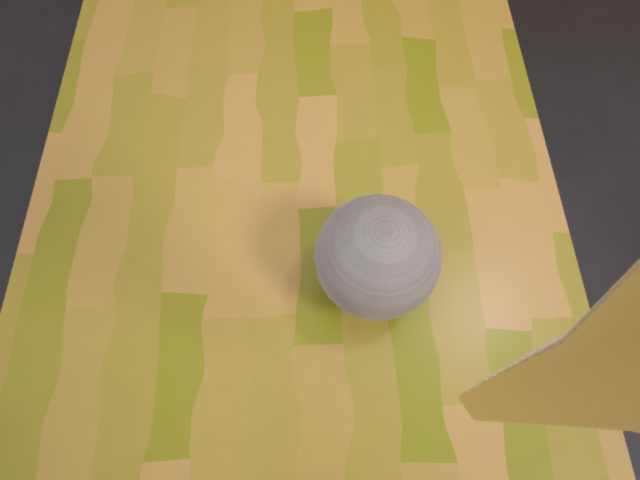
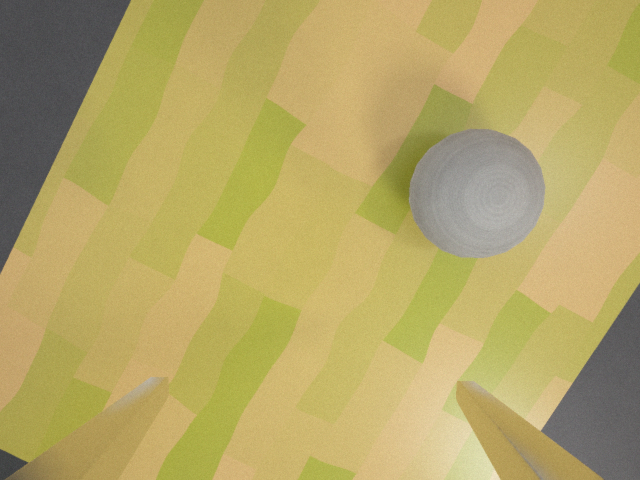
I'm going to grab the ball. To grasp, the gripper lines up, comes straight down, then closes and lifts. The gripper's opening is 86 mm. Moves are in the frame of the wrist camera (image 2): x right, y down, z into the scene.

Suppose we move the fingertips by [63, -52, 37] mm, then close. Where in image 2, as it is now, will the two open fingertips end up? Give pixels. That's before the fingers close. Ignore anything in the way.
[366, 216] and [592, 220]

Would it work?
Yes.
